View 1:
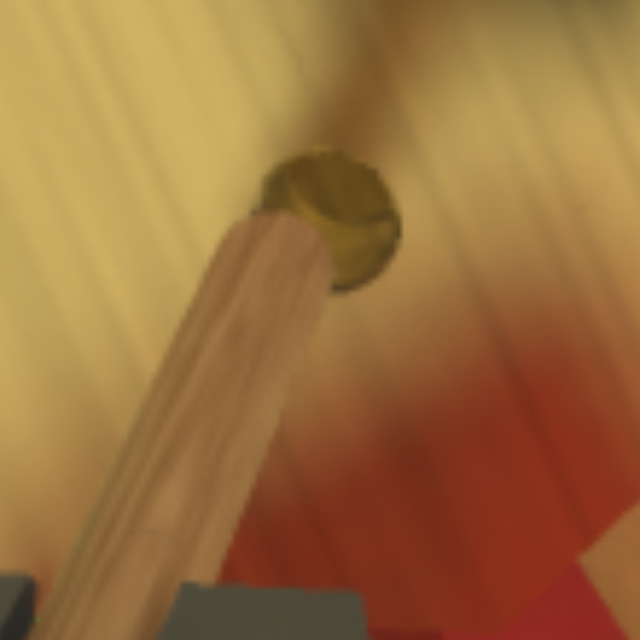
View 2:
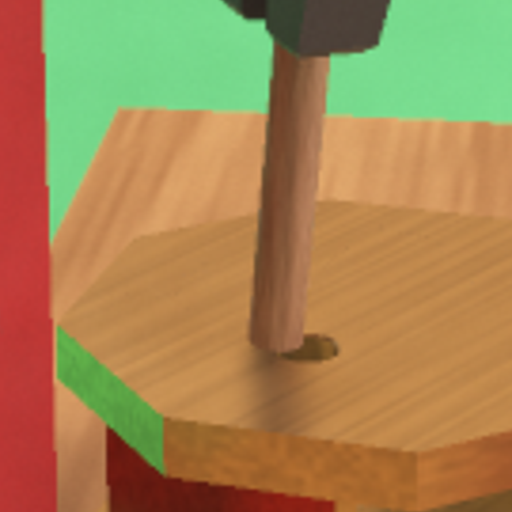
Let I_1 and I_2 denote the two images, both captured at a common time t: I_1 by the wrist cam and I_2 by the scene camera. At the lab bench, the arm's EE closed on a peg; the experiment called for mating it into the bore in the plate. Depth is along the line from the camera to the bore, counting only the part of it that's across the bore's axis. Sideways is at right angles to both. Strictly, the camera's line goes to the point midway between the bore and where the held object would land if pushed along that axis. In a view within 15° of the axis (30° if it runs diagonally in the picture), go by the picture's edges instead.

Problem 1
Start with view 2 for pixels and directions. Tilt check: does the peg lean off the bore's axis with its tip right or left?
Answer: left
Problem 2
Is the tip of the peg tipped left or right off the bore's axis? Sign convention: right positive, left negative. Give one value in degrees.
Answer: -4
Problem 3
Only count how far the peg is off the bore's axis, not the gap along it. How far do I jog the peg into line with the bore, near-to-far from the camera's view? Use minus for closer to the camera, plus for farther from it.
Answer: -1.0 mm
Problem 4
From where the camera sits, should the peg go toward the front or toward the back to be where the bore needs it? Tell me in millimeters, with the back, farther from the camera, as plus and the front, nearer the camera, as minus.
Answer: -1.0 mm
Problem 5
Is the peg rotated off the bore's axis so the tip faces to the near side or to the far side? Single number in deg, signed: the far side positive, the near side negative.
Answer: 1
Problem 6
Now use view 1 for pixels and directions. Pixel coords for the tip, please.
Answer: (273, 270)
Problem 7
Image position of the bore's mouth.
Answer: (326, 221)
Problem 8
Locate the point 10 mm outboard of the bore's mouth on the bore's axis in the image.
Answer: (272, 332)
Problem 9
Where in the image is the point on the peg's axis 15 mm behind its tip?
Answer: (203, 427)
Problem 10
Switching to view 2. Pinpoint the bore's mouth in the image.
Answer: (306, 347)
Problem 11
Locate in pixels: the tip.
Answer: (275, 339)
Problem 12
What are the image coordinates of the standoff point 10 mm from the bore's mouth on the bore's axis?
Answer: (308, 249)
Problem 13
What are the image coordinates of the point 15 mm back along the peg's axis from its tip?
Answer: (288, 193)
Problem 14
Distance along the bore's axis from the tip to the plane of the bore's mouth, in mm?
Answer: 0.4 mm
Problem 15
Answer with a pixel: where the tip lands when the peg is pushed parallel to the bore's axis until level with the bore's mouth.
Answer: (275, 343)
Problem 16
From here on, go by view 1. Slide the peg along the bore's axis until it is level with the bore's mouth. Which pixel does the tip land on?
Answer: (275, 266)
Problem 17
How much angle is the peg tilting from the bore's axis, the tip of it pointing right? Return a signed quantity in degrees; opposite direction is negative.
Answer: -1
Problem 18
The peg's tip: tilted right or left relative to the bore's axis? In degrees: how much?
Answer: 1 degree left
